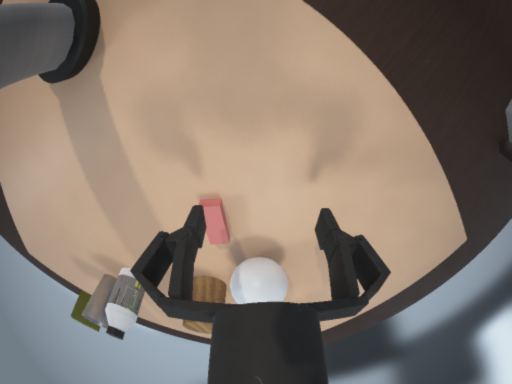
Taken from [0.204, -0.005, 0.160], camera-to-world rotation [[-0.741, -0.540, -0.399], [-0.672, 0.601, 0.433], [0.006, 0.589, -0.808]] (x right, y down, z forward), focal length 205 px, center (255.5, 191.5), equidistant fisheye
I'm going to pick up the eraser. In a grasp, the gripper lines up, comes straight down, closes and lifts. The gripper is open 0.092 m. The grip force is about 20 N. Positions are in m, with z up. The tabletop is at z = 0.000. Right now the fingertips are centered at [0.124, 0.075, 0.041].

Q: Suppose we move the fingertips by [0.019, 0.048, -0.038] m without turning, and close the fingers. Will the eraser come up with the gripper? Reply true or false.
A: true

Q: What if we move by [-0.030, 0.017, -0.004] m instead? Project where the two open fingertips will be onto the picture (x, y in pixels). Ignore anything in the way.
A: [223, 240] and [320, 240]

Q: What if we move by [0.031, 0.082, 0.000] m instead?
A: [140, 243] and [226, 250]

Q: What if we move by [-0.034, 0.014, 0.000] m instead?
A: [228, 243] and [326, 243]

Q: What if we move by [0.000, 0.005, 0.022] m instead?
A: [195, 239] and [317, 242]

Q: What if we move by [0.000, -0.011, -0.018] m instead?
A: [216, 195] and [322, 198]

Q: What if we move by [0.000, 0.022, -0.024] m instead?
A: [197, 211] and [293, 214]
